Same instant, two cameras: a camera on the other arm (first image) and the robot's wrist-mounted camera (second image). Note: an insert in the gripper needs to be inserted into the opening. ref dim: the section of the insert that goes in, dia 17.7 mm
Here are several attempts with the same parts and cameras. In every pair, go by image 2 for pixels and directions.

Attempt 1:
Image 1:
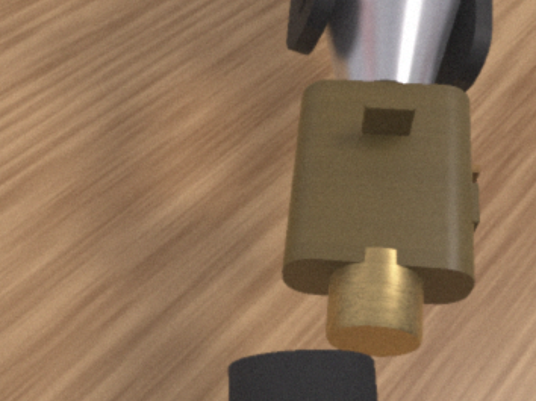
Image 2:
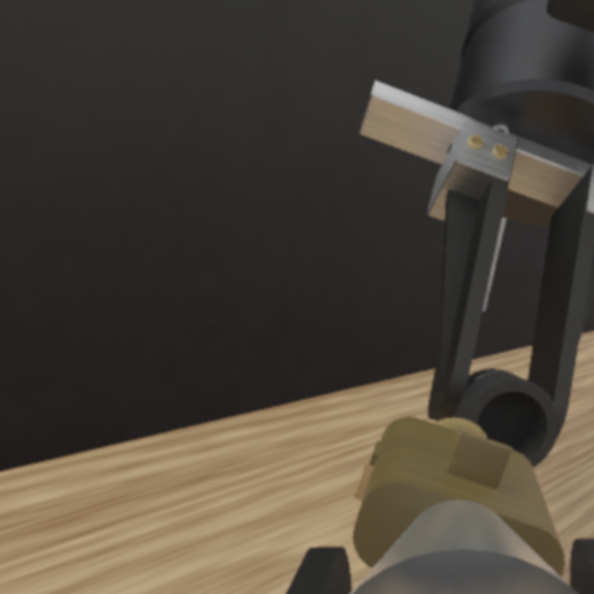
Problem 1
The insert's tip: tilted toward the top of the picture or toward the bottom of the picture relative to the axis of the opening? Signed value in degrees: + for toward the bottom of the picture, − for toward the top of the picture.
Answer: -4
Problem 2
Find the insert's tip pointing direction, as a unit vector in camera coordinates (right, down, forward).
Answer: [0.05, -0.21, 0.98]
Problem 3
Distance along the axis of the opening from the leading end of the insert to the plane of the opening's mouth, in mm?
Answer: 4.9 mm

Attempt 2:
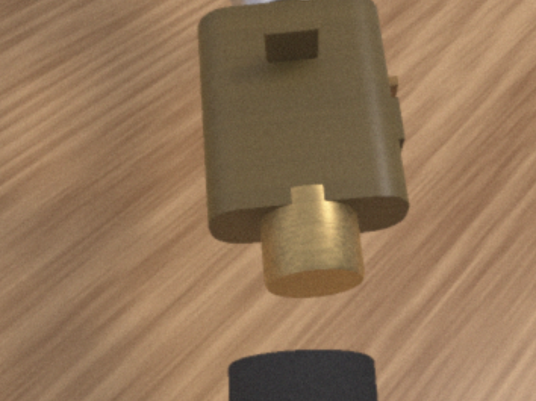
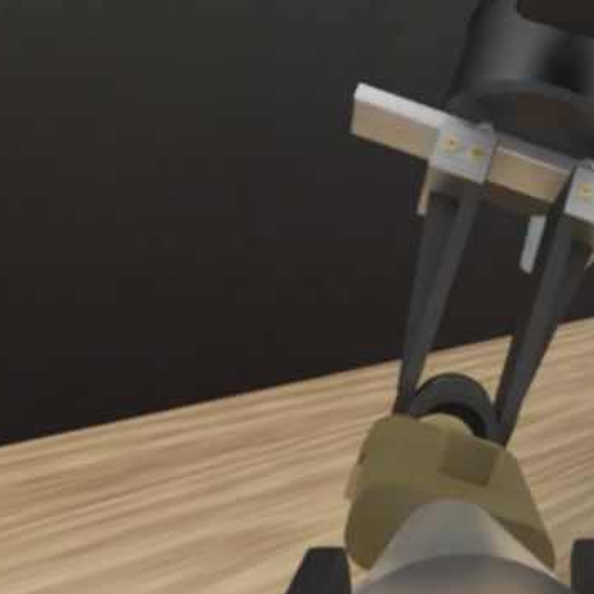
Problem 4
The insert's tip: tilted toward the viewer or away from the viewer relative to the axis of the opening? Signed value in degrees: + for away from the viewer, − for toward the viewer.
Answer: -1
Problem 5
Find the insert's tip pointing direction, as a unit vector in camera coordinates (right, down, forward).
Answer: [0.01, -0.23, 0.97]
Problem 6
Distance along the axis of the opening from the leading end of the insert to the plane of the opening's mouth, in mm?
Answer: 13.7 mm
